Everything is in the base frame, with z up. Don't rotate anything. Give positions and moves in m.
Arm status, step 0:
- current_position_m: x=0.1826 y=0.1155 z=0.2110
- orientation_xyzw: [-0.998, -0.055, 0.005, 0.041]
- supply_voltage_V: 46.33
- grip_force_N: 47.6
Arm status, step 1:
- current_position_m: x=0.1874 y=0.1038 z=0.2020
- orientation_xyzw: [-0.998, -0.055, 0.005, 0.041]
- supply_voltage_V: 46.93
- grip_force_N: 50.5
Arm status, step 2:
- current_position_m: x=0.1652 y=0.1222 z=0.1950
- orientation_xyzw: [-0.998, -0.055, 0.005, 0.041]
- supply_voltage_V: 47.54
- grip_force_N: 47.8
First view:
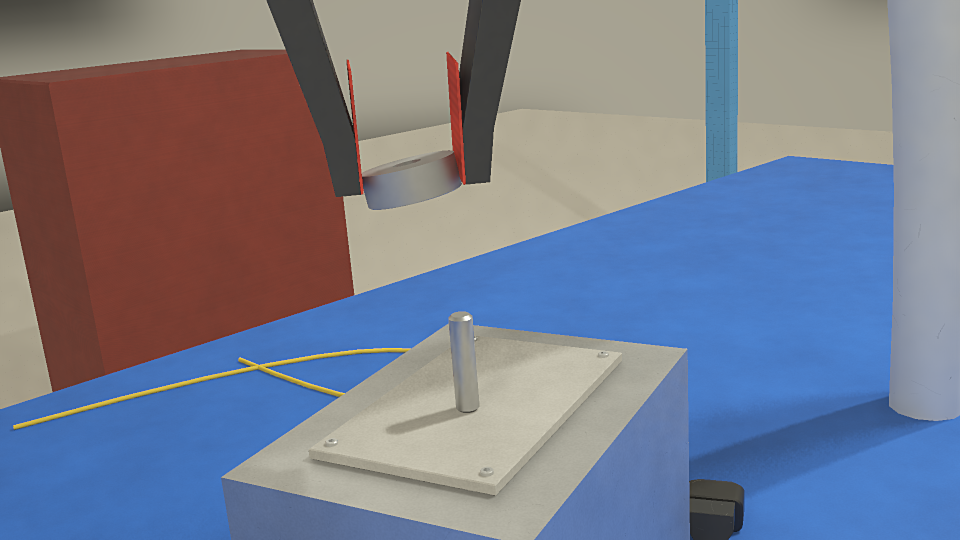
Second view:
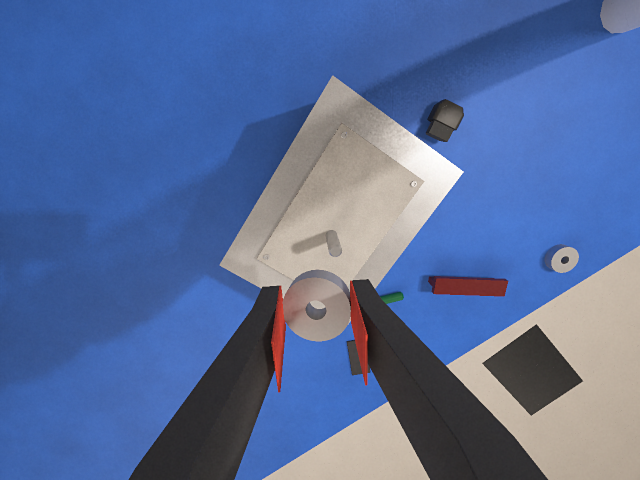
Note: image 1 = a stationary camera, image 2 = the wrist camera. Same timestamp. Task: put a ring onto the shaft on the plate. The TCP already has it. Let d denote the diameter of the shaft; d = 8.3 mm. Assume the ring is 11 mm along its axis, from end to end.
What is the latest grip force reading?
47.8 N

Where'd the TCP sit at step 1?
x=0.1874 y=0.1038 z=0.2020

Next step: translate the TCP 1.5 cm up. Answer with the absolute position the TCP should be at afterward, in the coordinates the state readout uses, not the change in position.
x=0.1652 y=0.1222 z=0.2100
